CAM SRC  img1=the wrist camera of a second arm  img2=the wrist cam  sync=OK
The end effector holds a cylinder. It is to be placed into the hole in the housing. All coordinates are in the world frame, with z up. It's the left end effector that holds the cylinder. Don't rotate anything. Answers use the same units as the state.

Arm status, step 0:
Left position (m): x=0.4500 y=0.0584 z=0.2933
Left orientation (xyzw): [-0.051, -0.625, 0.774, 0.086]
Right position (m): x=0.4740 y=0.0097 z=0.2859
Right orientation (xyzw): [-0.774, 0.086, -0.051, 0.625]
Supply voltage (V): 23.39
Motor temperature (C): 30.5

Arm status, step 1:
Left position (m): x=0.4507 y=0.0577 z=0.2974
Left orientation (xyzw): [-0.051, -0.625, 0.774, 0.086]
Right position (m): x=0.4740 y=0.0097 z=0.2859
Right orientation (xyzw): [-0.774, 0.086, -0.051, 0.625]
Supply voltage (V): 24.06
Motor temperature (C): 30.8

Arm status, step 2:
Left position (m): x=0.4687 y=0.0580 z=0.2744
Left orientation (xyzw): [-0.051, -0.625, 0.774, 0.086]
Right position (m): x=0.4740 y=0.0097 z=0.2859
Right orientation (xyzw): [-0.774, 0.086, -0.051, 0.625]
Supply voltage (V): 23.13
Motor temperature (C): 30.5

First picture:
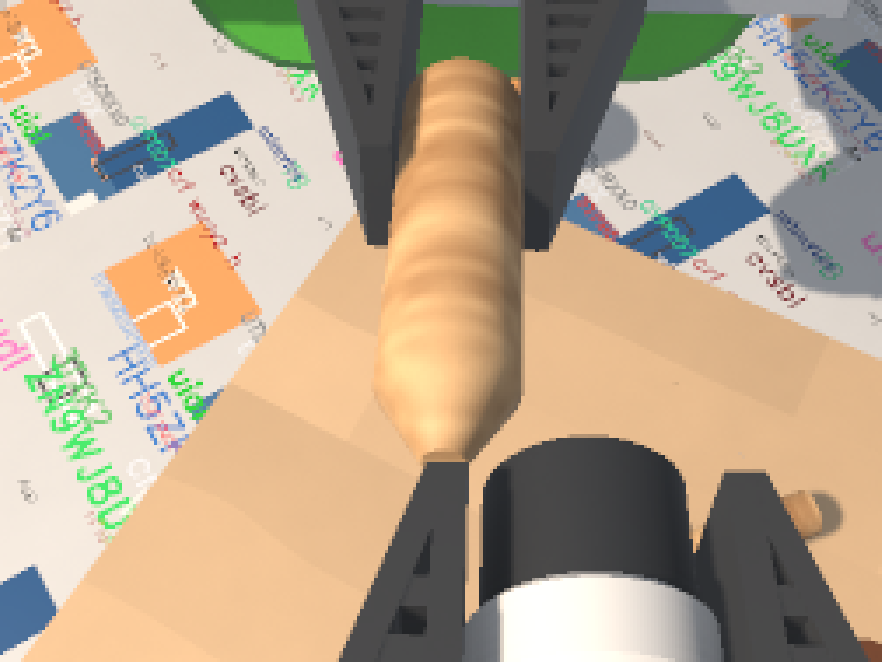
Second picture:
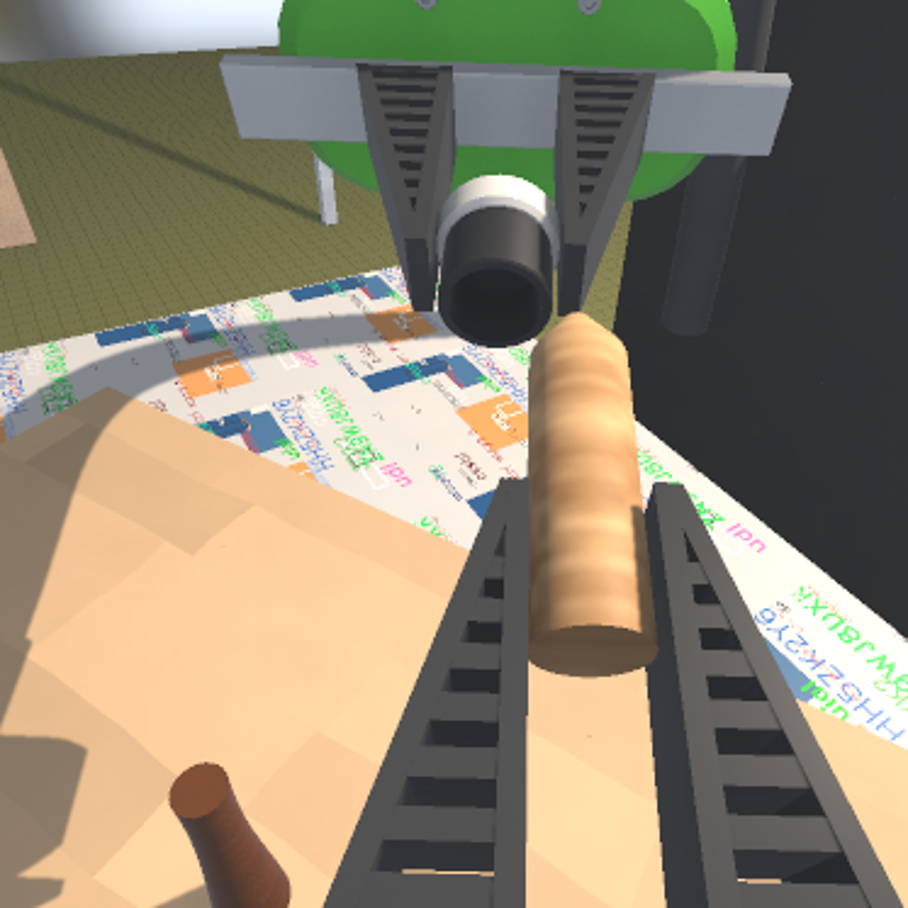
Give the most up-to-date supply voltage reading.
23.13 V
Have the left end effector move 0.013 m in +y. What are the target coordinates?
x=0.4687 y=0.0710 z=0.2744
